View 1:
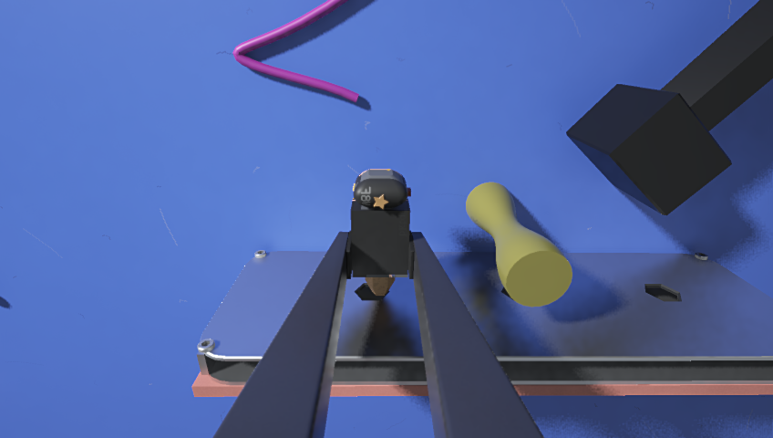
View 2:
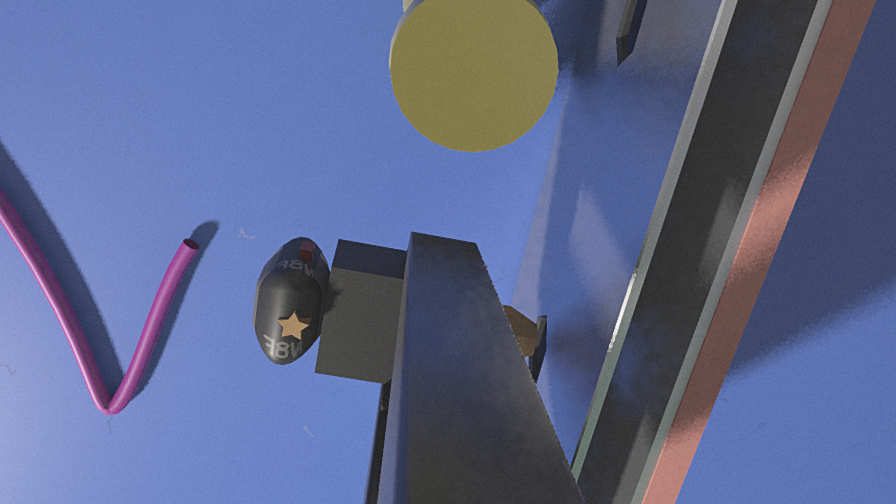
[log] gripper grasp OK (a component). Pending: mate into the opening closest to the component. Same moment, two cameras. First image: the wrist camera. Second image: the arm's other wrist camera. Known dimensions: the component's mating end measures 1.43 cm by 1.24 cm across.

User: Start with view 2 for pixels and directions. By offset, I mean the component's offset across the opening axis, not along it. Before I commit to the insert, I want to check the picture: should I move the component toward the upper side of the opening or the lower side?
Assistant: Move it toward the lower side in the picture.
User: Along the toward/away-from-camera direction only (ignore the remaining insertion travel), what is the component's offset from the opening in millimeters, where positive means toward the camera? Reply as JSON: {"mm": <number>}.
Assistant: {"mm": 5}
